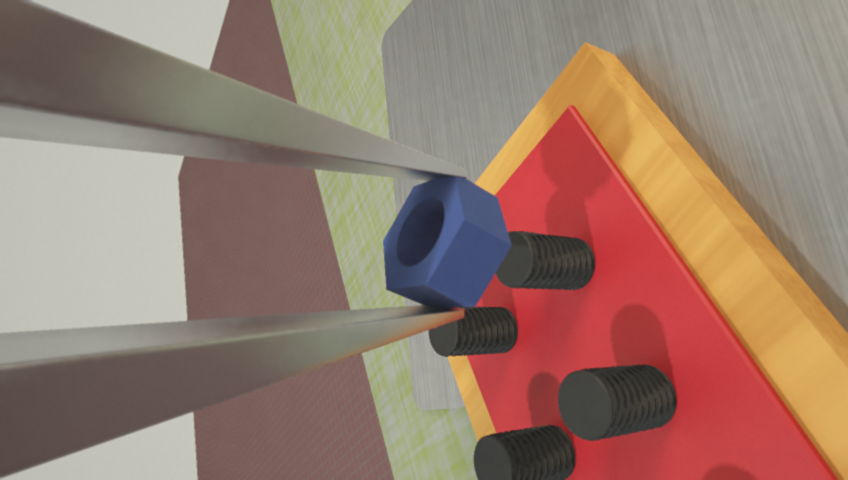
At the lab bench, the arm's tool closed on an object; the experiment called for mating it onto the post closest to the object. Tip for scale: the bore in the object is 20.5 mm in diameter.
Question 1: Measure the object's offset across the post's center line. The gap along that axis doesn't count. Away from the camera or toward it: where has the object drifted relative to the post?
Toward it

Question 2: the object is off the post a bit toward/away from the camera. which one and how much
toward, 13.0 mm

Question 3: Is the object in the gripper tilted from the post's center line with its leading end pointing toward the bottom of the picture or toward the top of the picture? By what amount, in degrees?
18 degrees down

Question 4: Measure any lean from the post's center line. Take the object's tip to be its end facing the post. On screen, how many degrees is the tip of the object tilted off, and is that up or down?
18°, down

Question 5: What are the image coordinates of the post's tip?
(511, 258)

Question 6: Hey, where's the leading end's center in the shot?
(465, 254)

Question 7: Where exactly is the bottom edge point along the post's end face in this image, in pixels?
(509, 285)

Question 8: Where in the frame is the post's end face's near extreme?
(530, 260)

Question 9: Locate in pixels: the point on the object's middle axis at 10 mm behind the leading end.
(439, 241)

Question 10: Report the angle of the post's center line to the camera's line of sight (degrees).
47

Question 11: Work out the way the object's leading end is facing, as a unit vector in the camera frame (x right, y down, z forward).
[0.77, 0.38, 0.51]

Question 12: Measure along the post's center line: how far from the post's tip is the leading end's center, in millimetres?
30.0 mm

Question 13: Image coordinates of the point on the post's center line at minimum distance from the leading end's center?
(439, 253)

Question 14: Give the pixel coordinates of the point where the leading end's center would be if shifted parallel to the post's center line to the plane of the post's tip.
(539, 260)
